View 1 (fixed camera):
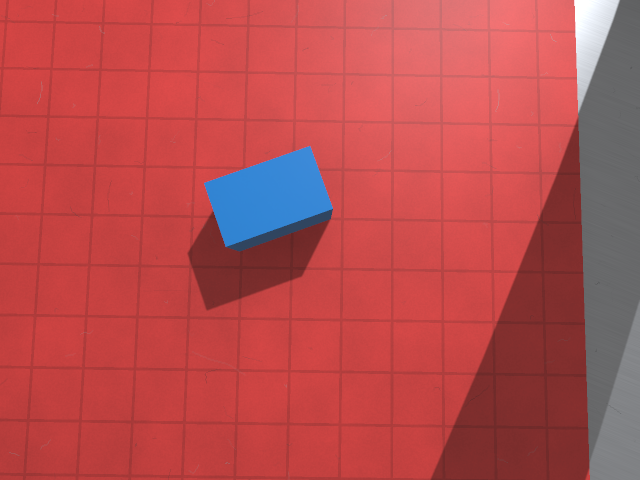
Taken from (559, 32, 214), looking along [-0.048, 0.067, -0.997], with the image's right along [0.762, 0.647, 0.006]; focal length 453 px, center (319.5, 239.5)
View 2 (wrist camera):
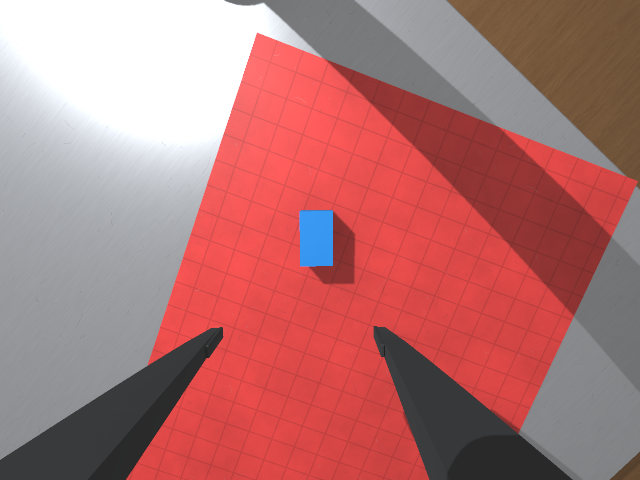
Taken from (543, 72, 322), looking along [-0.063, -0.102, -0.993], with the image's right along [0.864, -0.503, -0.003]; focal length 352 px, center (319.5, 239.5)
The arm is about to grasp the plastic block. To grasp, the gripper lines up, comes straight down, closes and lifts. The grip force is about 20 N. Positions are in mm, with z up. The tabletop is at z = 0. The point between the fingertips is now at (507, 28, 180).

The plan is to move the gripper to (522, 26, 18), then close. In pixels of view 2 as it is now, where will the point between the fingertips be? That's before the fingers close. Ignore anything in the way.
(325, 255)

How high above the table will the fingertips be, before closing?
18 mm

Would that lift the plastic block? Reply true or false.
true

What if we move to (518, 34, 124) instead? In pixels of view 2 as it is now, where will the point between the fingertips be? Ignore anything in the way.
(316, 276)

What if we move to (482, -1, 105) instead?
(295, 344)
